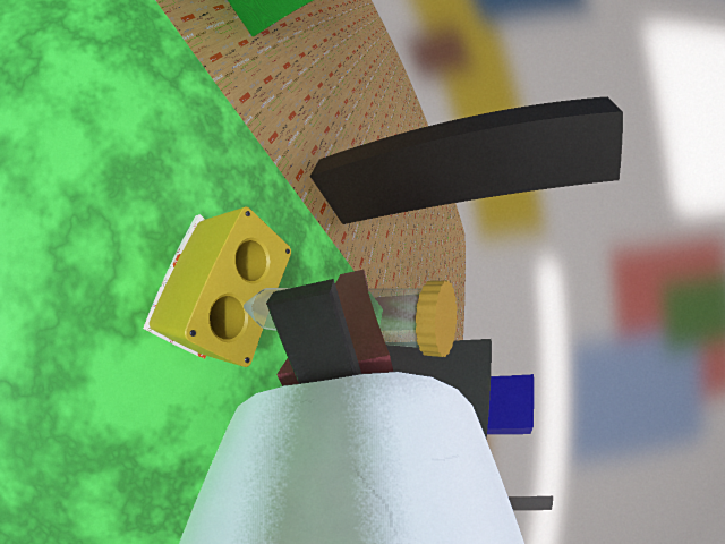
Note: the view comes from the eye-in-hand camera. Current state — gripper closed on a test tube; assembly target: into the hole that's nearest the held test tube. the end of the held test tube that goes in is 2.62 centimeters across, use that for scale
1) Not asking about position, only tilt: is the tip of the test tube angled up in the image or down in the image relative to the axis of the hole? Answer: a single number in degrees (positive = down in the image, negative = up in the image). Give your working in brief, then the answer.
Tip at [247, 306]
50 mm back along its center line: [299, 310]
If it were straight, that would be at [301, 309]
The difference has a component of 1.7 px down in the image
At about 1.74 px/mm, that's 1.7 / 1.74 = 1.0 mm
Its back end leans asin(1.0 / 50) = 1° that way, so its tip points up in the image
Answer: -1

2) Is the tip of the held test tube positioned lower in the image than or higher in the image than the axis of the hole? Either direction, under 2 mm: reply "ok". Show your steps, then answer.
Tip at [247, 306], hole at [229, 317]
Gap along the axis ≈ 7.9 mm
Pushed straight in, it lands at [240, 306]
Its miss has a component of 12.7 px up in the image
Scale that way ≈ 1.45 px/mm
Offset = 12.7 / 1.45 = 8.8 mm
Answer: higher

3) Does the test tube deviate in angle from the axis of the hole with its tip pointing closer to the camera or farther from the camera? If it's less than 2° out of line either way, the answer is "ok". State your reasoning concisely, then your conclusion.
If it were straight, the test tube would be seen about 39° from end-on
It's seen about 36° from end-on
Its back end leans 39 - 36 = 3° closer to the camera, so its tip points farther from the camera
Answer: farther

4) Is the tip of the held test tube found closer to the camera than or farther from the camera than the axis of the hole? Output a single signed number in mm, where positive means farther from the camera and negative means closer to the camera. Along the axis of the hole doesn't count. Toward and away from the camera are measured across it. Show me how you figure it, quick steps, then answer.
Tip at [247, 306], hole at [229, 317]
Gap along the axis ≈ 7.9 mm
Pushed straight in, it lands at [240, 306]
Its miss has a component of 10.3 px farther from the camera
Scale that way ≈ 1.14 px/mm
Offset = 10.3 / 1.14 = 9.0 mm
Answer: 9.0
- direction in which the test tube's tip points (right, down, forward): [-0.84, 0.03, 0.54]
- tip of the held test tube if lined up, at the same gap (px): [236, 318]
